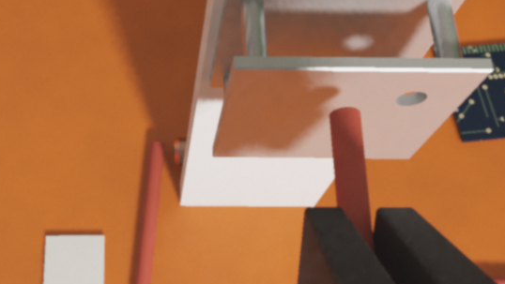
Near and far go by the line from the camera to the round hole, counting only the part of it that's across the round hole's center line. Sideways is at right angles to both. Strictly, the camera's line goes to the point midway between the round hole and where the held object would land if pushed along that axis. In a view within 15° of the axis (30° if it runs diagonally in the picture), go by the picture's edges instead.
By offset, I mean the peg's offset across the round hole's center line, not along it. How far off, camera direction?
12 mm too close to the camera.
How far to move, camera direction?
12 mm away from the camera.
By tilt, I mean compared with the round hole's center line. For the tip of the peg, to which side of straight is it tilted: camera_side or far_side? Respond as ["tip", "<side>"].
["tip", "camera_side"]
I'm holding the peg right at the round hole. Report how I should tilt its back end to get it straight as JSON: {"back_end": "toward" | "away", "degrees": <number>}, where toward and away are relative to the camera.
{"back_end": "toward", "degrees": 4.9}
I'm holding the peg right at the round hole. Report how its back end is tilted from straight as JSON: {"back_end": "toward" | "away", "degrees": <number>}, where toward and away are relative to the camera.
{"back_end": "away", "degrees": 4.9}
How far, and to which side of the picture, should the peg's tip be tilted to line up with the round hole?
1.7° to the left
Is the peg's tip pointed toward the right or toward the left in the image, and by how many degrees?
Toward the right, 1.7°
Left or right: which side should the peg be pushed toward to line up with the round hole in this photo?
right
